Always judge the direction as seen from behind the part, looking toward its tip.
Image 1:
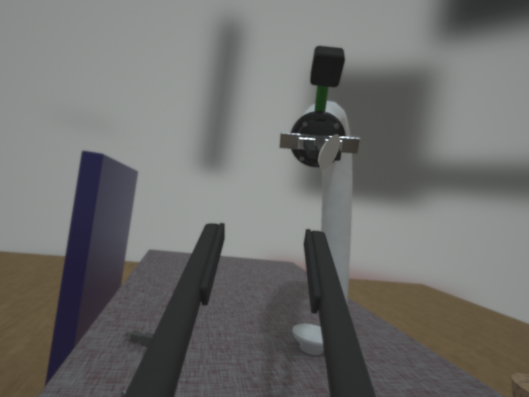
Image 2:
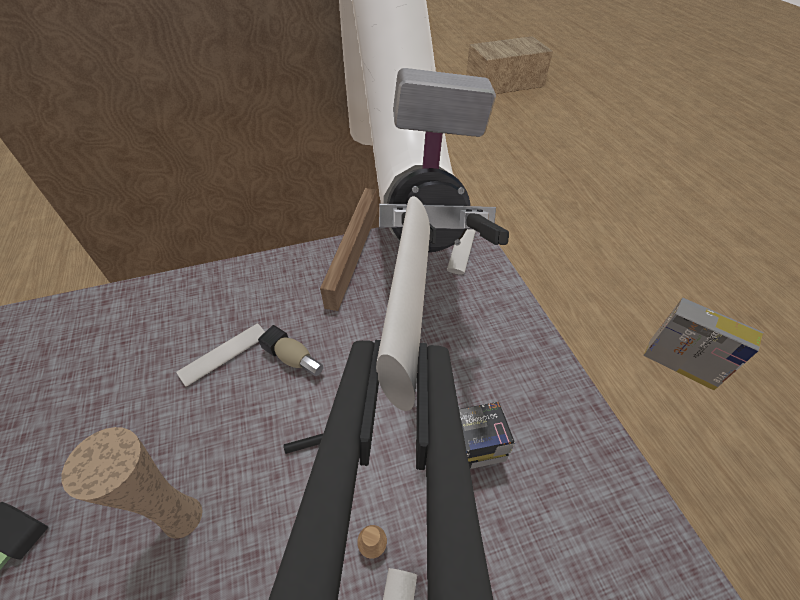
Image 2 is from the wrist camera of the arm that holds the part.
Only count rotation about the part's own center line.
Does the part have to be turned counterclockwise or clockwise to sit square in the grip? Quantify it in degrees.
clockwise, 18°
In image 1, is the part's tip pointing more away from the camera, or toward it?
toward
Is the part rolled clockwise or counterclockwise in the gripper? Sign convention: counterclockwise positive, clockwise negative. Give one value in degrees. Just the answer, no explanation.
18
